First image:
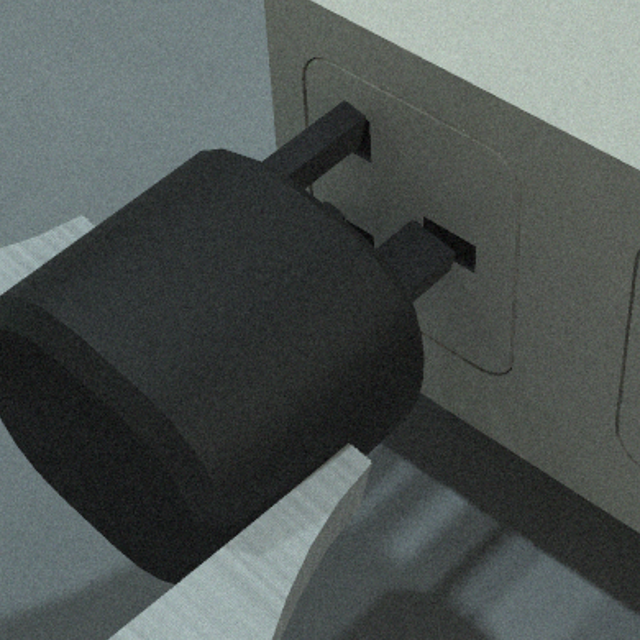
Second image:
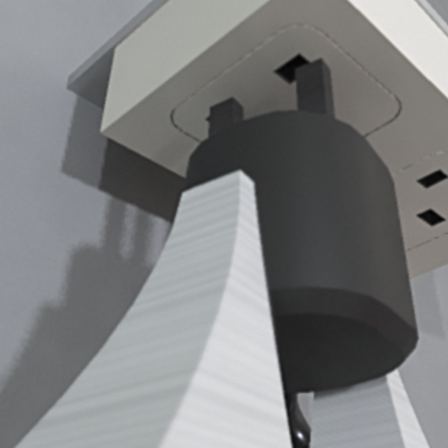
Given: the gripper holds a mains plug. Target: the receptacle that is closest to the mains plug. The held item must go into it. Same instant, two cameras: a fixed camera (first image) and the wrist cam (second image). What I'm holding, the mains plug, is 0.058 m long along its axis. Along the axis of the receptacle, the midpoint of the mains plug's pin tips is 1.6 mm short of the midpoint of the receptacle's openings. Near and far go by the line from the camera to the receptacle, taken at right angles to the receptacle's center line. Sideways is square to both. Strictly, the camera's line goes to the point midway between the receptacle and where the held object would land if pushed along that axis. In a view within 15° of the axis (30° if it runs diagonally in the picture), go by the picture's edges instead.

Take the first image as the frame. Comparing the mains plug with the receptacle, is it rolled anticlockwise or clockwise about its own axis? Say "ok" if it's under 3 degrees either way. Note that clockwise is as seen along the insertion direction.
Clockwise

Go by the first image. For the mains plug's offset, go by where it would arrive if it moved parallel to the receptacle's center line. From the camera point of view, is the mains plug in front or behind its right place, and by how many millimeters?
In front, 1.1 mm
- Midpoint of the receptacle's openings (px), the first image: (408, 221)
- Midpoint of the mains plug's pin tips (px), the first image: (394, 211)
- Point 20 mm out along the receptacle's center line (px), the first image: (313, 299)
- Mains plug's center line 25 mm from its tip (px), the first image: (272, 310)
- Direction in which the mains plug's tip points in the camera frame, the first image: [0.67, -0.55, 0.50]
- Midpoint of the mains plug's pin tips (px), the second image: (290, 112)
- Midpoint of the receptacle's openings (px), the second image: (286, 114)
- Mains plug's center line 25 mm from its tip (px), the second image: (294, 202)
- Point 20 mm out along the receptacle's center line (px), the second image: (289, 184)
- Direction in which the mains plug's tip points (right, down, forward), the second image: [-0.07, -0.83, 0.56]
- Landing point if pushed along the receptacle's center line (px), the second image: (290, 107)
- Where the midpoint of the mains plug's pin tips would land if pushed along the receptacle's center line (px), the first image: (401, 205)

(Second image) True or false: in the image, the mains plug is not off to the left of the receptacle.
True
